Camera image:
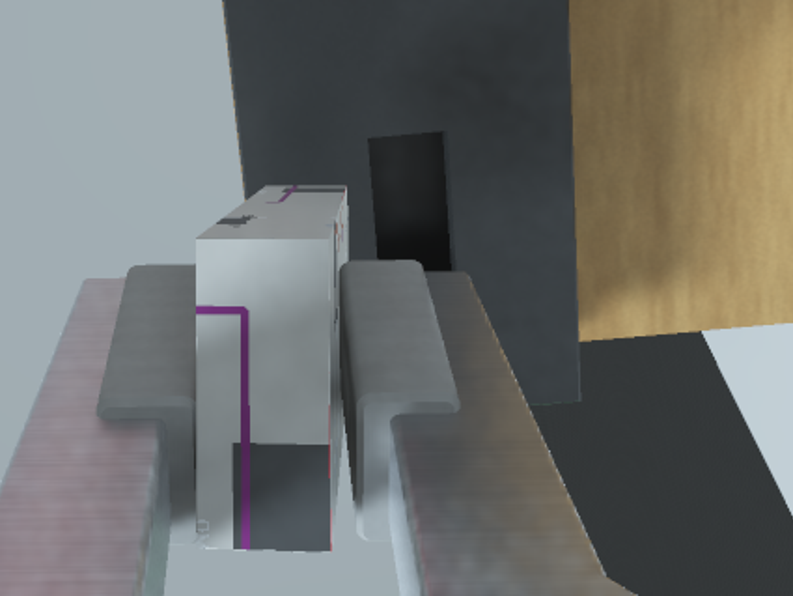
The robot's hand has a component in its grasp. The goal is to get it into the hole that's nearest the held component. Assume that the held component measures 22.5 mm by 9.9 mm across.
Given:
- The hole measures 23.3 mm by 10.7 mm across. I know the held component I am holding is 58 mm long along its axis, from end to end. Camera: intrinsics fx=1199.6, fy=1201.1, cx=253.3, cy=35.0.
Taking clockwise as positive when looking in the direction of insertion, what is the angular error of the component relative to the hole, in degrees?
4°

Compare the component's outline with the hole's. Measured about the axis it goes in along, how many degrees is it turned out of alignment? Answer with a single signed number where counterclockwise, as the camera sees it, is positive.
-4 degrees

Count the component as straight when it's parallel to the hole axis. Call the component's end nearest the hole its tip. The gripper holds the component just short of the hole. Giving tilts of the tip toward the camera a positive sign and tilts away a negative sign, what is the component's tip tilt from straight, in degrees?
-20°

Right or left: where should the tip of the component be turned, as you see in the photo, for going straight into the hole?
left

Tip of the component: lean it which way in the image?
Left

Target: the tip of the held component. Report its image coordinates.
[307, 278]

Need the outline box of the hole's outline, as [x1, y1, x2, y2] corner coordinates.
[367, 130, 457, 294]

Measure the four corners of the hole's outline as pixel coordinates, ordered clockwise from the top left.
[367, 138], [447, 130], [457, 287], [380, 294]

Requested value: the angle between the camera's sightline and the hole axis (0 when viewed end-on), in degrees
26

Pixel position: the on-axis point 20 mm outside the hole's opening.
[433, 284]

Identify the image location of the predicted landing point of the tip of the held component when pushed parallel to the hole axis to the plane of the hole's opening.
[302, 214]

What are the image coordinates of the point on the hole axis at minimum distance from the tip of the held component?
[431, 278]
